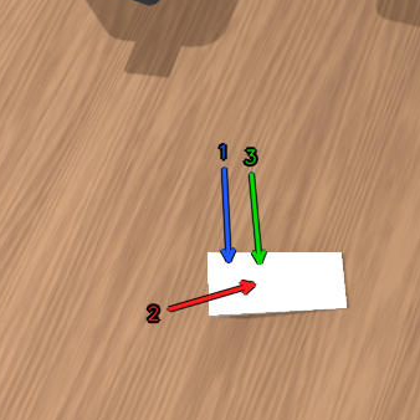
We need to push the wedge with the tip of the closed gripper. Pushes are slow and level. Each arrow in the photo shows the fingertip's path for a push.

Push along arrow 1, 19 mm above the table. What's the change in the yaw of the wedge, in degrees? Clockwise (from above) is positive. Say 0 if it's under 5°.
-15
